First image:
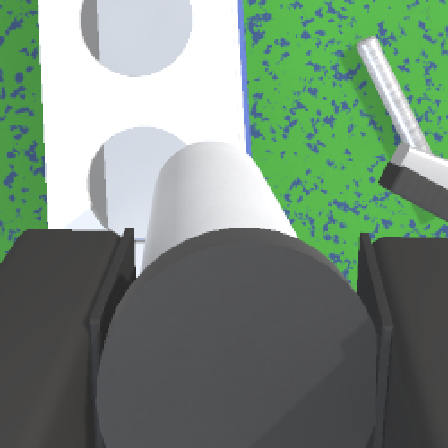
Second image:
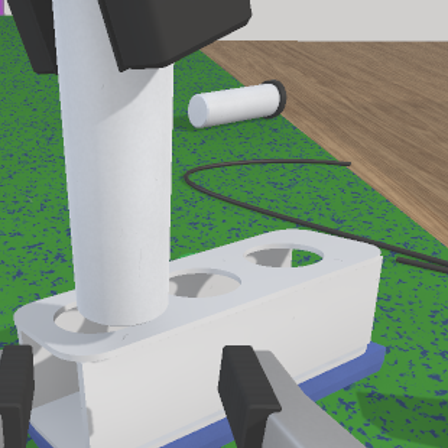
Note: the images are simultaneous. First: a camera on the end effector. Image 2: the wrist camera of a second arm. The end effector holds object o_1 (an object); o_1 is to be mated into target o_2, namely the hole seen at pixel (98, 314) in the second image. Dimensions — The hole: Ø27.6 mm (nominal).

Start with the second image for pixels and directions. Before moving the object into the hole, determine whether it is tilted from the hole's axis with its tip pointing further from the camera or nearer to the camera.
further

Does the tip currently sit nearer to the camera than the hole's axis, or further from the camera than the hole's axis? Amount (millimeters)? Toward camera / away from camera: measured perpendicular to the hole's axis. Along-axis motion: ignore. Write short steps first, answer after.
The second image: tip at [122, 304], hole at [98, 314]
The first image: tip at [209, 195], hole at [143, 184]
Let g be the gap along the axis, d the offset away from the second image's camera, and s the offset to the right in the second image
s ≈ 7.1 mm
In the second image it looks 2.0 mm out along the axis: 0.92 g + 0.4 d - 0.01 s = 2.0
In the first image it looks 12.2 mm across the axis (right is positive): -0.96 d - 0.29 s = 12.2
Solving: g = 8.7 mm, d = -14.9 mm
=> 14.9 mm nearer

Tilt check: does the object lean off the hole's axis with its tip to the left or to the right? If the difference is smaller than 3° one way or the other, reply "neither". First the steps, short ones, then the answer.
Tip at [122, 304]
50 mm back along its center line: [116, 113]
If it were straight, that would be at [110, 109]
The difference has a component of 4.9 px to the right
At about 4.34 px/mm, that's 4.9 / 4.34 = 1.1 mm
Its tail end leans asin(1.1 / 50) = 1° that way, so its tip points to the left
=> neither

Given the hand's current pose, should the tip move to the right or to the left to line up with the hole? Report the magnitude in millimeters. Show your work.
Tip at [122, 304], hole at [98, 314]
Gap along the axis ≈ 8.6 mm
Pushed straight in, it lands at [123, 333]
Its miss has a component of 24.3 px to the right
Scale that way ≈ 3.42 px/mm
Offset = 24.3 / 3.42 = 7.1 mm
=> 7.1 mm left
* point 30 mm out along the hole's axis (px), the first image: [115, 213]
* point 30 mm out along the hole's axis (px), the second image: [90, 216]
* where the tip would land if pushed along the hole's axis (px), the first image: [212, 187]
